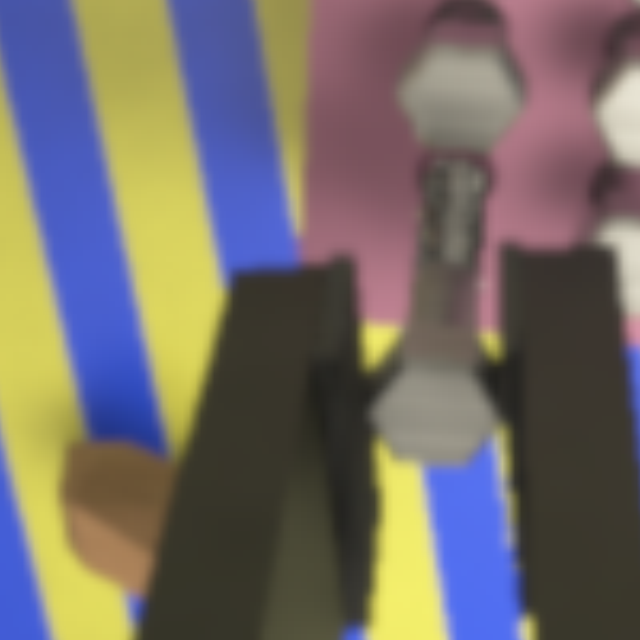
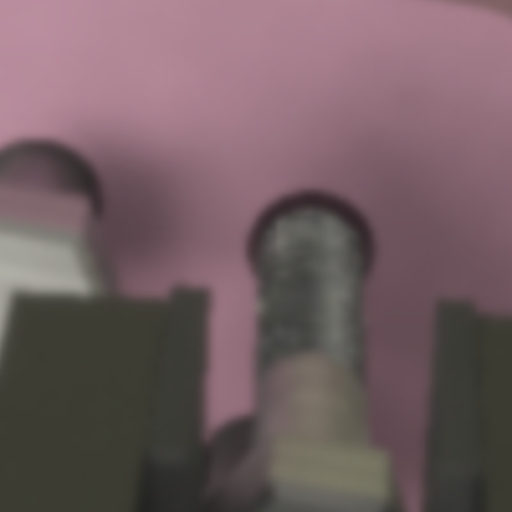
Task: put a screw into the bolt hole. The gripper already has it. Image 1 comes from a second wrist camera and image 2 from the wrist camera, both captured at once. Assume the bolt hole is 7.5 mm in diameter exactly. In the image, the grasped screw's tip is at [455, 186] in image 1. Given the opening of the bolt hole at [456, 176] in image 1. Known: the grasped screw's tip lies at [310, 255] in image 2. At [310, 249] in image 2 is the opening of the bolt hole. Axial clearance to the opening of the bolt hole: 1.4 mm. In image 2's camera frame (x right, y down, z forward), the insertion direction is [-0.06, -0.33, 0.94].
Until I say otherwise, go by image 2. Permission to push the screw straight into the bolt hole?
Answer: Yes. It's lined up and straight, so guide it straight in.
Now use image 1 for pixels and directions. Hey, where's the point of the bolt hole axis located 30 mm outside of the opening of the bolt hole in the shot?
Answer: [440, 352]
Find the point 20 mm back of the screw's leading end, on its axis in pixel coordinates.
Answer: [445, 298]
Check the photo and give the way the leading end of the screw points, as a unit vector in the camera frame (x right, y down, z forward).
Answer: [-0.01, -0.40, 0.92]
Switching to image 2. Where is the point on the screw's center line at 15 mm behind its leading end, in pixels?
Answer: [310, 372]
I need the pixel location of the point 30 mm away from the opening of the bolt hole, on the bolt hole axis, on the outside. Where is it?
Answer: [308, 500]
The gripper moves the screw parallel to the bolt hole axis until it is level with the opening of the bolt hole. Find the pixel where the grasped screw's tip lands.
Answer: [310, 245]
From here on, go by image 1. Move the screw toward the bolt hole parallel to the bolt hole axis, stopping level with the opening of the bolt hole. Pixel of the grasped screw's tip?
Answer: [456, 178]
